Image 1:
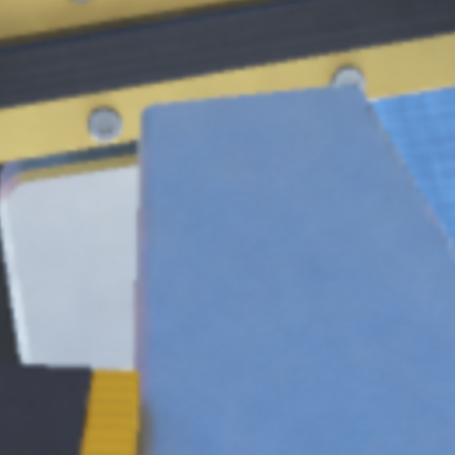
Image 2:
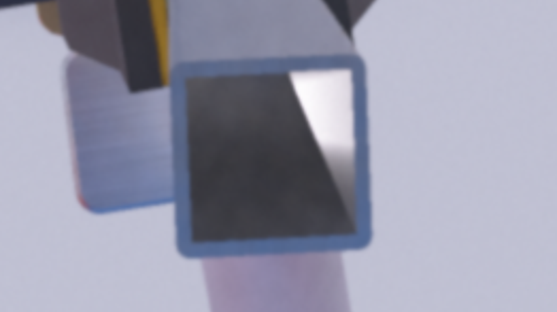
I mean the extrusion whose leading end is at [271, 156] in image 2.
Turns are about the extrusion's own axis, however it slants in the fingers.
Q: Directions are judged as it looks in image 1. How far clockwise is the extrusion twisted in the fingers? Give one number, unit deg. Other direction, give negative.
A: -7.0
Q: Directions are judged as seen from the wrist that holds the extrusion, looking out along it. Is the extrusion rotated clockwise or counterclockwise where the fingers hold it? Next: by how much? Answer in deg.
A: counterclockwise, 7.0°
